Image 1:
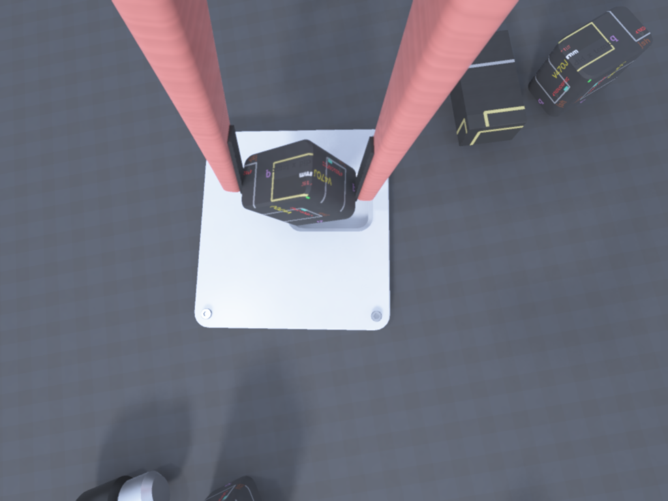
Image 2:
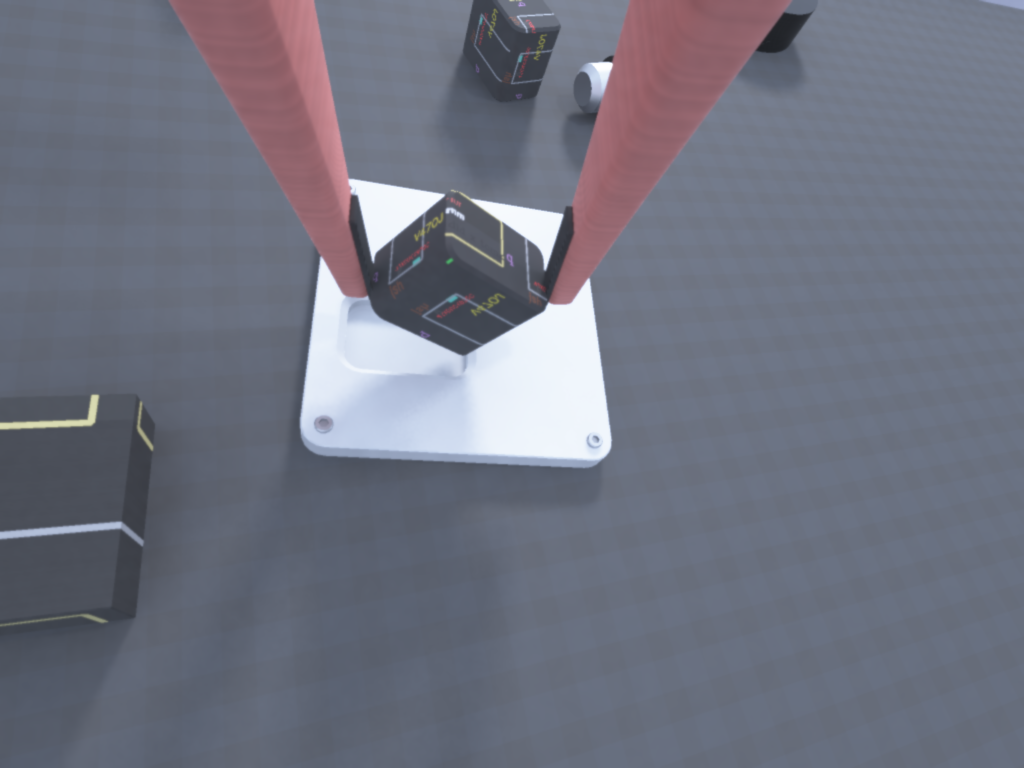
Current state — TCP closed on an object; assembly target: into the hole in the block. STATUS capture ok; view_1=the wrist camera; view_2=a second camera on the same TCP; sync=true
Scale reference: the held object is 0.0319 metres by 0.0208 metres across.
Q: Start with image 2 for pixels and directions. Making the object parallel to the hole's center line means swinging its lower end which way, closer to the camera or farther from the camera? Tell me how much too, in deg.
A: farther, 5°
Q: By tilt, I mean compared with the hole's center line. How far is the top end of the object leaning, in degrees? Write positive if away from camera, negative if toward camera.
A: +5°
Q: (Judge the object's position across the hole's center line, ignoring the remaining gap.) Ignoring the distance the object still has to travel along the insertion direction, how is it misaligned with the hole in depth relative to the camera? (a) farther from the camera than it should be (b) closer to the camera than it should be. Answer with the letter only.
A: a
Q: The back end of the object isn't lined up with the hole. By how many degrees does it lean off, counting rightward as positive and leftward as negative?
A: +30°
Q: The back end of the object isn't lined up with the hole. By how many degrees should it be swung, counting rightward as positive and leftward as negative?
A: -30°
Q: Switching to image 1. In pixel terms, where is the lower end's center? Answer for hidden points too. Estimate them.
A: (323, 198)
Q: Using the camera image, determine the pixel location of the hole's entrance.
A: (330, 202)
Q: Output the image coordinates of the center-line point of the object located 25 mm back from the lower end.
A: (281, 178)
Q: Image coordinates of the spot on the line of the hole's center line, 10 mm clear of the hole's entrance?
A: (328, 194)
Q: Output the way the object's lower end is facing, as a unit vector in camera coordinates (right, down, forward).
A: [0.56, 0.16, 0.81]
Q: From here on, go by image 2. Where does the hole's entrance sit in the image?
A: (409, 334)
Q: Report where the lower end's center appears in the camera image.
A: (422, 305)
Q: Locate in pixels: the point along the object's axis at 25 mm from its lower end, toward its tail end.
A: (489, 260)
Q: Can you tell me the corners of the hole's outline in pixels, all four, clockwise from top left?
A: (349, 293), (468, 307), (469, 374), (342, 363)
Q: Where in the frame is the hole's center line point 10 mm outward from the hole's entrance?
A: (413, 313)
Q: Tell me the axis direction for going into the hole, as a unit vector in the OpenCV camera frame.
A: [-0.27, 0.45, 0.85]
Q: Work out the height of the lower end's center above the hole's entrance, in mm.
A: 11.5 mm
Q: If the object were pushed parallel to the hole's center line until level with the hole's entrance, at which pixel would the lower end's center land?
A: (416, 329)
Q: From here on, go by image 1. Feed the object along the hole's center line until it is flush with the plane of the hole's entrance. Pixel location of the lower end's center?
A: (325, 206)
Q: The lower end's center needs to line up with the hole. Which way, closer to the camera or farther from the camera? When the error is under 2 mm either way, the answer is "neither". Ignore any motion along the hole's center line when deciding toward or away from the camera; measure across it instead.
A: neither
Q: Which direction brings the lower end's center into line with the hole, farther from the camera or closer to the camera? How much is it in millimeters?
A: farther, 1.2 mm
